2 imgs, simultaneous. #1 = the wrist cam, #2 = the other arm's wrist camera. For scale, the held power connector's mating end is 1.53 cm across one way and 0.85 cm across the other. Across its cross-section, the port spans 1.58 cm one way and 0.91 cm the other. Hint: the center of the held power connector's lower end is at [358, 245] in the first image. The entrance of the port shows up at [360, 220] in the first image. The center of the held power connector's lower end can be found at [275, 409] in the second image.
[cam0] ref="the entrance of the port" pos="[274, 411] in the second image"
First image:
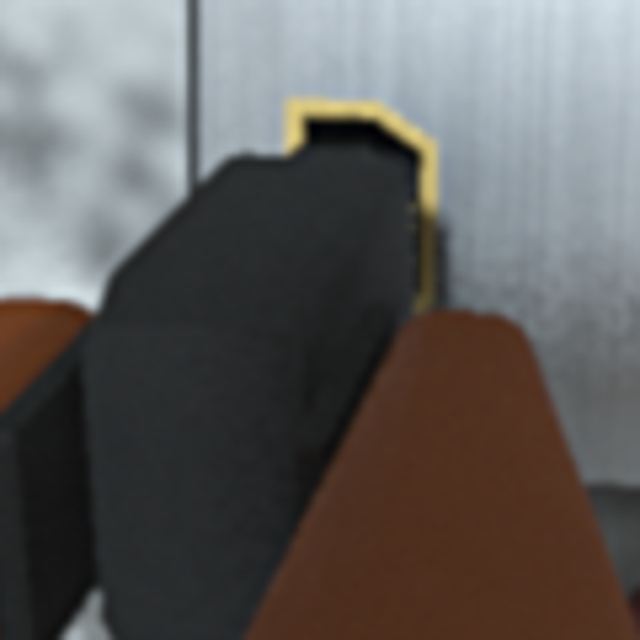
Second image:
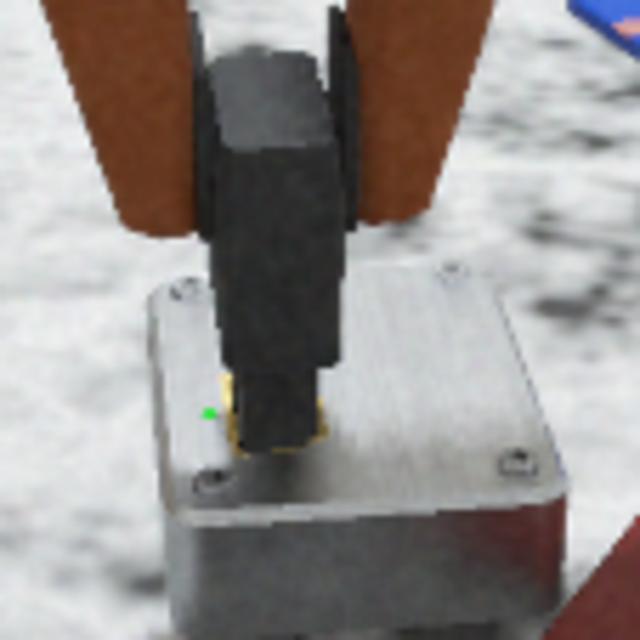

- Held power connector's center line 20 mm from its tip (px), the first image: [292, 349]
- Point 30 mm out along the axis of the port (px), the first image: [255, 317]
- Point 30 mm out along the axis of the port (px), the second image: [267, 165]
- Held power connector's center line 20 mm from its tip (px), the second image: [273, 260]
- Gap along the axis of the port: 1.2 mm
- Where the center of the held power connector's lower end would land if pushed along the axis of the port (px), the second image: [275, 418]
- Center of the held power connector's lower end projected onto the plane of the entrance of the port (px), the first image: [361, 242]

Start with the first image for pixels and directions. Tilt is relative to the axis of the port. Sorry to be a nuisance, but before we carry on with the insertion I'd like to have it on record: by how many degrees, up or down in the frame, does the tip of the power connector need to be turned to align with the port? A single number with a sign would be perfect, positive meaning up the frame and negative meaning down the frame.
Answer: -8°

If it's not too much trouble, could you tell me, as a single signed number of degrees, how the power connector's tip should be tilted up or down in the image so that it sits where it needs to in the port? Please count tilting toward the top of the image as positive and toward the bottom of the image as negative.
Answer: -8°

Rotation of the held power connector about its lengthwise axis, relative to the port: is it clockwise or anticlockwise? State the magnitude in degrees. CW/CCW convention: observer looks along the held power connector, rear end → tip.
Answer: 1° anticlockwise

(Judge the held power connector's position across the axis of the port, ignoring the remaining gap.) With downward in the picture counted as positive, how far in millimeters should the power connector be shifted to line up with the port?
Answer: -1.6 mm

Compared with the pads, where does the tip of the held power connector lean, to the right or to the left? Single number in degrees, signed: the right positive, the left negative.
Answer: 0

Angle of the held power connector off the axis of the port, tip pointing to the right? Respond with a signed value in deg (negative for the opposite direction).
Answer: +1
